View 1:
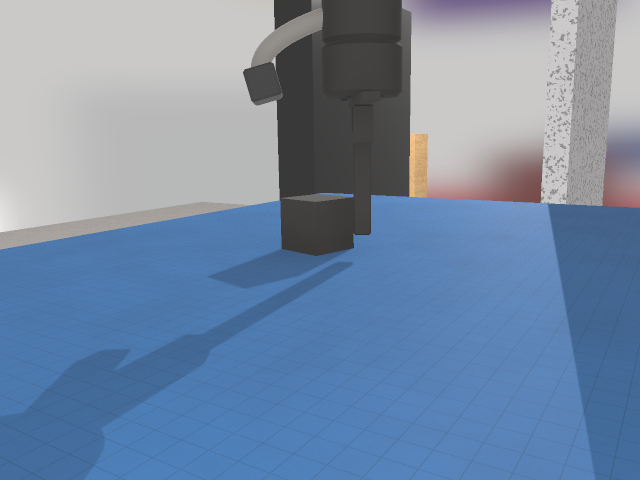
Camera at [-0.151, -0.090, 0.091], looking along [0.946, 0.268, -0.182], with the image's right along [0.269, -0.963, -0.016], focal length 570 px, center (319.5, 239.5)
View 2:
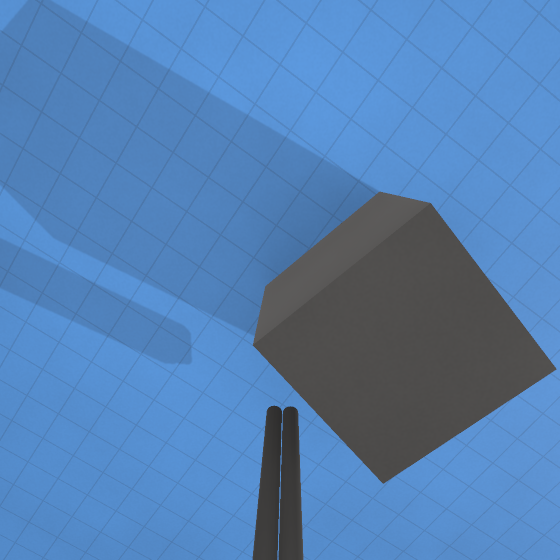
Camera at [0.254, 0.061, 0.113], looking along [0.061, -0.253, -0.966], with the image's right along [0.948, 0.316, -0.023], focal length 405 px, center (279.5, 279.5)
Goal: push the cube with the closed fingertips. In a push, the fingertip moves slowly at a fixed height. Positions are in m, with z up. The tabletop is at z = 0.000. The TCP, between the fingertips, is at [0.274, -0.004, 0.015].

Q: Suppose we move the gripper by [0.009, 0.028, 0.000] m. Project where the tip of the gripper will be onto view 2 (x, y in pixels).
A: [348, 345]

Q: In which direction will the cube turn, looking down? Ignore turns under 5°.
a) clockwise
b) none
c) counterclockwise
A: b
